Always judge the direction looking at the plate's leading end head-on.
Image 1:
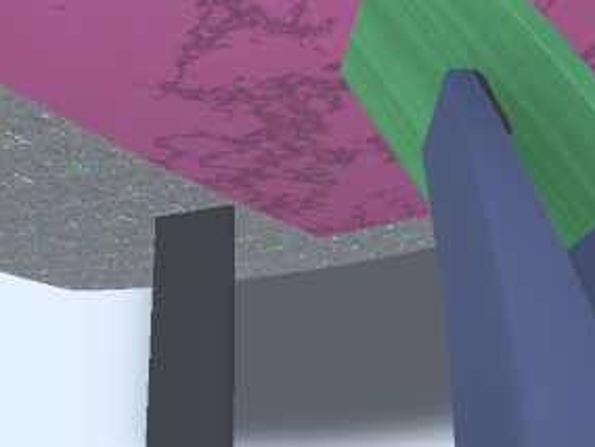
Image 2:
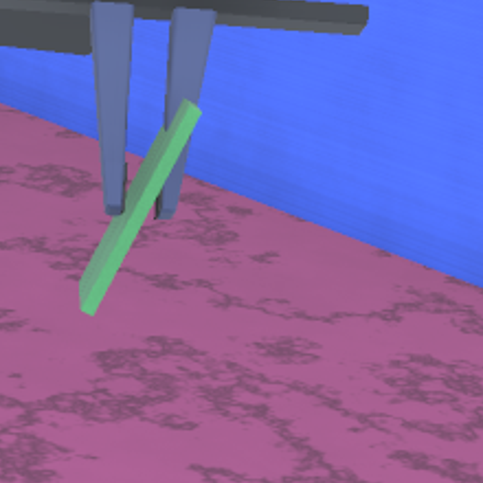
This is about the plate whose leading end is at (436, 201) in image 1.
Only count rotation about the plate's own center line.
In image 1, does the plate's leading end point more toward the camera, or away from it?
Away

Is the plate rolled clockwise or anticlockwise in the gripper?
Clockwise

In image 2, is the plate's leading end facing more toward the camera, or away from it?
Toward
